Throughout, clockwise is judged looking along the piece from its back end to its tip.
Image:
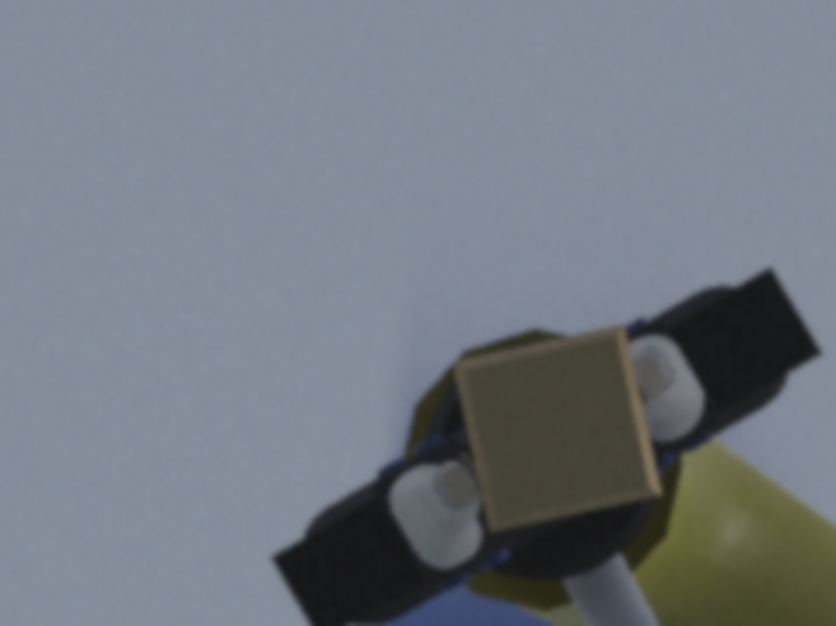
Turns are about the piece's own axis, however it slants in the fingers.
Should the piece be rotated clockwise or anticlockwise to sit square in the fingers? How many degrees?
18° clockwise

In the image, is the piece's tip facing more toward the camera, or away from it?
toward
